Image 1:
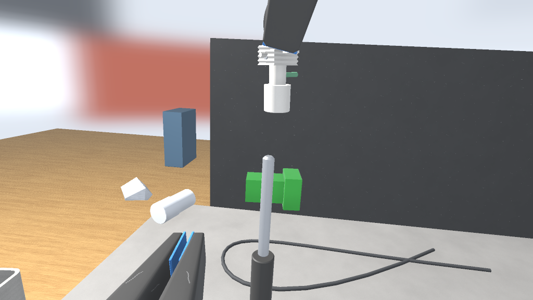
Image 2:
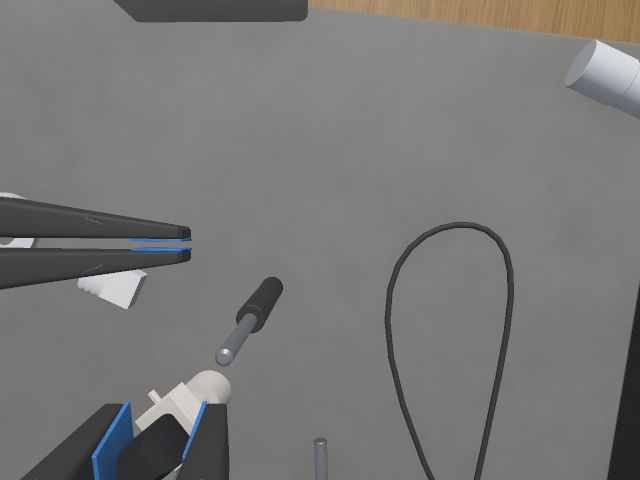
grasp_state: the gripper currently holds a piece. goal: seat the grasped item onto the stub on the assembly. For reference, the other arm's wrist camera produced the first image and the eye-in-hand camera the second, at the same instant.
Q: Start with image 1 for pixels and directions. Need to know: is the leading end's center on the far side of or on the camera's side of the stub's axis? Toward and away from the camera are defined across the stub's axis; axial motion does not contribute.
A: Far side
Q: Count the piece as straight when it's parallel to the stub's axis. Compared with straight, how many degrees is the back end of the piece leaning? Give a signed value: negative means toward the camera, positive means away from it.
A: -4°
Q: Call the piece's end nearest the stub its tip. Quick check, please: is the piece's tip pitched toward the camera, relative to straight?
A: No
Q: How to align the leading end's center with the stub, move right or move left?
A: Left
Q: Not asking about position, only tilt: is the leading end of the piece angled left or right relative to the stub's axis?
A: Right
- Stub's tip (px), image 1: [268, 156]
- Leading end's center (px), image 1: [276, 110]
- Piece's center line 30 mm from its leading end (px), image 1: [278, 53]
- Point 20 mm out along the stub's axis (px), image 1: [270, 121]
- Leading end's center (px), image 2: [210, 392]
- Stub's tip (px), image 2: [223, 358]
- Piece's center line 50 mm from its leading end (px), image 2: [146, 462]
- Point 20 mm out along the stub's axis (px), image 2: [210, 376]
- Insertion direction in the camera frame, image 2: [0.02, -0.07, 1.00]
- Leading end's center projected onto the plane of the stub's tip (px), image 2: [226, 366]
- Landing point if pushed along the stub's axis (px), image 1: [273, 155]
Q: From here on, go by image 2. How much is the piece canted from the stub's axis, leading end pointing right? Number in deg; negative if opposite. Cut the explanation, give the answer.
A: 4
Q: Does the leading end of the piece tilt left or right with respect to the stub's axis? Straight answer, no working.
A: Right
